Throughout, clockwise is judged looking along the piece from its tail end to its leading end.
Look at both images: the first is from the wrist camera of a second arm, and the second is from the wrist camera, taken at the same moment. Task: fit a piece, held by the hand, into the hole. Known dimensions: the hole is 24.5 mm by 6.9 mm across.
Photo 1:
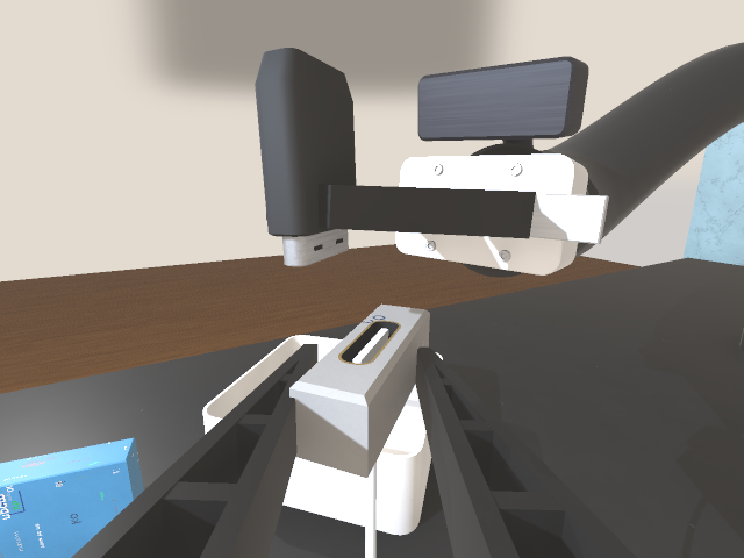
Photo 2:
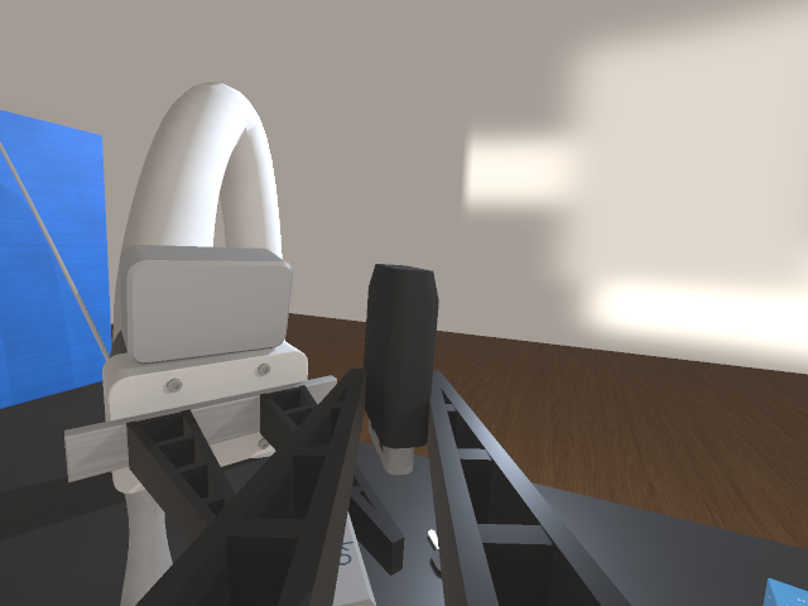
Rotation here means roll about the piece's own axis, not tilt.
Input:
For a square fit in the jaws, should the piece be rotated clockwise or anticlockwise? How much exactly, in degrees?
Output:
clockwise, 15°

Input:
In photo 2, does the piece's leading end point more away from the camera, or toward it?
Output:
away
